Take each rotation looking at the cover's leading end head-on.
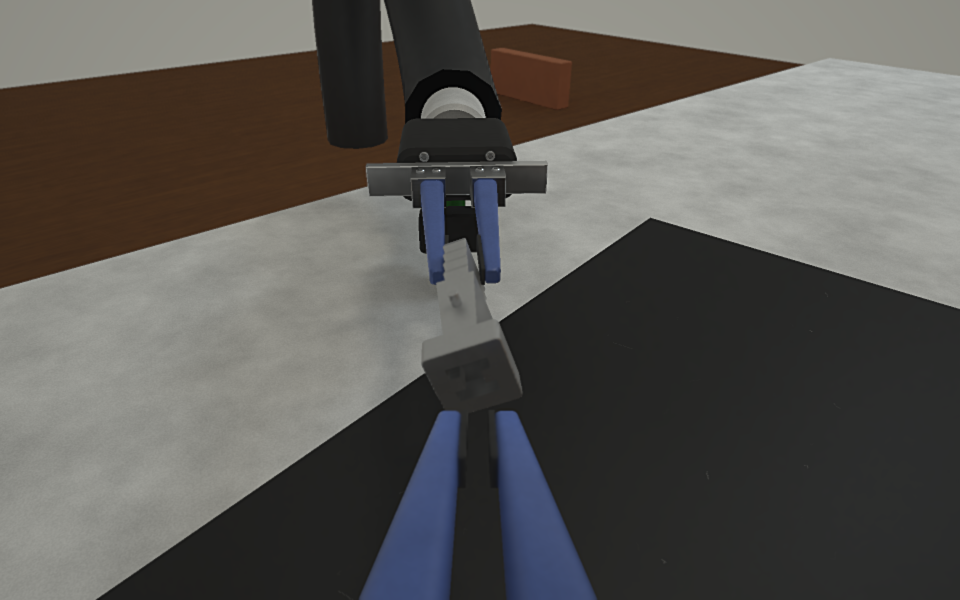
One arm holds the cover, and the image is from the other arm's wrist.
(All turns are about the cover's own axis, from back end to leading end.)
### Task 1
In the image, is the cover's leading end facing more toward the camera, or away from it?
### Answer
toward

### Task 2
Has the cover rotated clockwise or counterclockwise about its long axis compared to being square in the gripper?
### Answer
counterclockwise
